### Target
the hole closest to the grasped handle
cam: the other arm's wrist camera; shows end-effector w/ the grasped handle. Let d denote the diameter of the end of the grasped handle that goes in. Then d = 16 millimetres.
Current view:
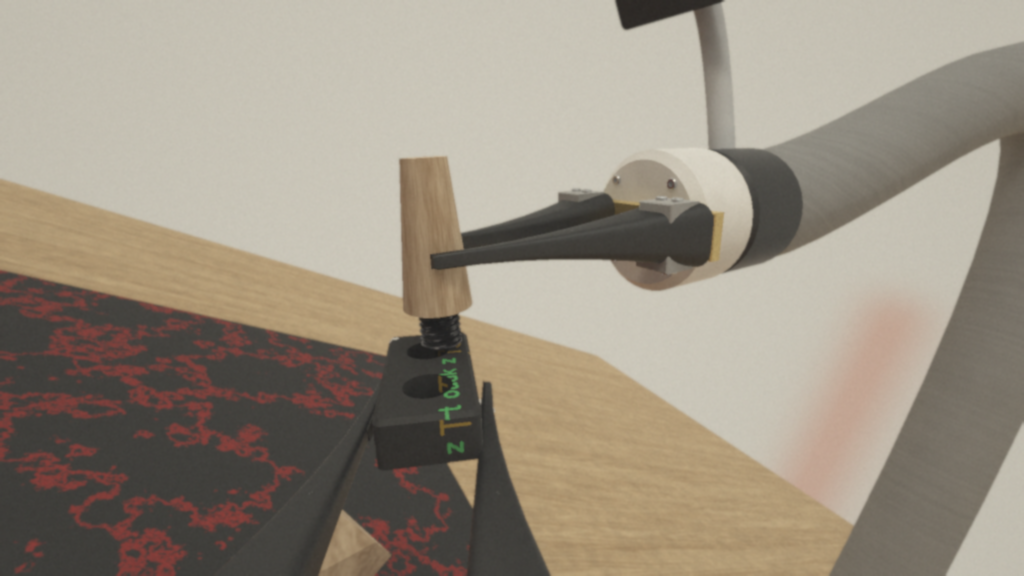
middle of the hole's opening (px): (428, 350)
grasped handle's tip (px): (441, 342)
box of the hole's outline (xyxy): [406, 341, 449, 359]
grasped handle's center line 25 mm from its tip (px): (435, 280)
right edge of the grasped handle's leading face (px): (460, 340)
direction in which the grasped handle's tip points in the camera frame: [0.05, 0.95, 0.30]
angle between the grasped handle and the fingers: 92 deg
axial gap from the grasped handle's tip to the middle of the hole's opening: 2.4 mm
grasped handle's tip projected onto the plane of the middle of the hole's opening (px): (442, 348)
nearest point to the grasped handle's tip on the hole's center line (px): (427, 344)

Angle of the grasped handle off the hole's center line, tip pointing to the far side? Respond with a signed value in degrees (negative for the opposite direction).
0

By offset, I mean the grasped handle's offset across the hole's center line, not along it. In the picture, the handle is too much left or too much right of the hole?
Too much right

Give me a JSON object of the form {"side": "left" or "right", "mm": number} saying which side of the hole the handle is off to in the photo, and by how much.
{"side": "right", "mm": 5.4}

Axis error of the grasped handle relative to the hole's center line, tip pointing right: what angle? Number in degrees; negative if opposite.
1
